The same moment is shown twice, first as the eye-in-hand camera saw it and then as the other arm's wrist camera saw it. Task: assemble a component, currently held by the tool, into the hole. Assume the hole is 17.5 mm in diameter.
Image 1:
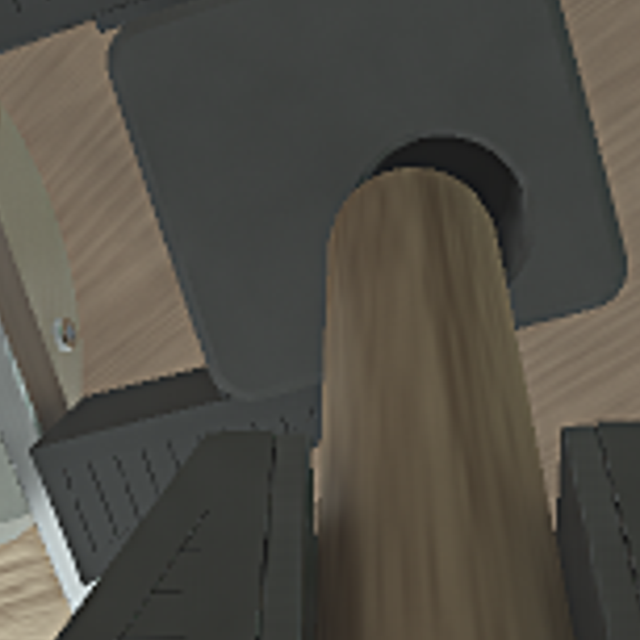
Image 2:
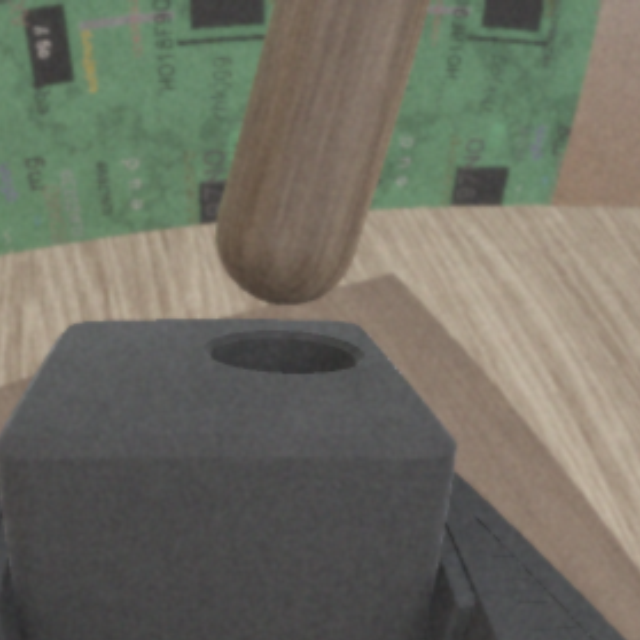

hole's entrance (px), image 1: [442, 221]
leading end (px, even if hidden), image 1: [410, 217]
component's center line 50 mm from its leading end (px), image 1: [434, 523]
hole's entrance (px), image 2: [284, 349]
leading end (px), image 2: [267, 300]
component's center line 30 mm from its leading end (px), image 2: [340, 45]
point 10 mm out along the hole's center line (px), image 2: [286, 267]
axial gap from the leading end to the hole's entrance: 6.6 mm
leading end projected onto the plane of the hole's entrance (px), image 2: [266, 355]
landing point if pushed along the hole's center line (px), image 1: [410, 206]

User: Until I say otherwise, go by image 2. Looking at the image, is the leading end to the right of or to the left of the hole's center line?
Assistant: left

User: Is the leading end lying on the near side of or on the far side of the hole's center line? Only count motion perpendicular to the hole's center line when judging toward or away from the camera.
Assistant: near side

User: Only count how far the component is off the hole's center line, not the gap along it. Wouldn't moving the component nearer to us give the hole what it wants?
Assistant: No

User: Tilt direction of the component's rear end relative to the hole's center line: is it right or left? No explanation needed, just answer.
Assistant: right

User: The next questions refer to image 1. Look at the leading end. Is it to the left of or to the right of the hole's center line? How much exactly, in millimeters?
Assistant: left, 3.3 mm

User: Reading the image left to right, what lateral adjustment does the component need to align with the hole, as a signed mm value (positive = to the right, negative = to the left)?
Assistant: +3.3 mm

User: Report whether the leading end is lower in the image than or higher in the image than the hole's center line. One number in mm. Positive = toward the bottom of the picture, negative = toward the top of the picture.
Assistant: -1.5

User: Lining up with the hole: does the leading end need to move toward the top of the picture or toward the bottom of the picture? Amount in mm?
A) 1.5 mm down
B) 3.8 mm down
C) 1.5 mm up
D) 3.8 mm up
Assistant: A
